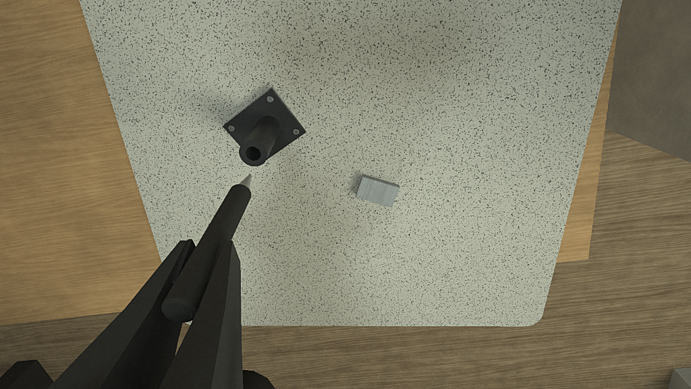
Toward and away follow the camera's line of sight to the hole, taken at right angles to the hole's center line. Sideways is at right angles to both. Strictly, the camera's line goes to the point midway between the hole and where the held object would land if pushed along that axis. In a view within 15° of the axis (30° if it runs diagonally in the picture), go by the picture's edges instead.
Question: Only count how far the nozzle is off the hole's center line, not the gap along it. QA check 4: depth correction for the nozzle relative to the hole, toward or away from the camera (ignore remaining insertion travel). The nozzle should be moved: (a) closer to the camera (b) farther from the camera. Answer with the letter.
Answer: b
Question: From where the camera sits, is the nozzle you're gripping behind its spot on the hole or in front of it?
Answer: In front
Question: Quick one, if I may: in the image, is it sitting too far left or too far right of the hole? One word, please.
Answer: right
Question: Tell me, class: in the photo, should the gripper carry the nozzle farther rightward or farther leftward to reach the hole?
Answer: It should carry it farther leftward.
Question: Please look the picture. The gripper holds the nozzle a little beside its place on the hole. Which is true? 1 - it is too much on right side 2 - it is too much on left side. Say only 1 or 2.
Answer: 1
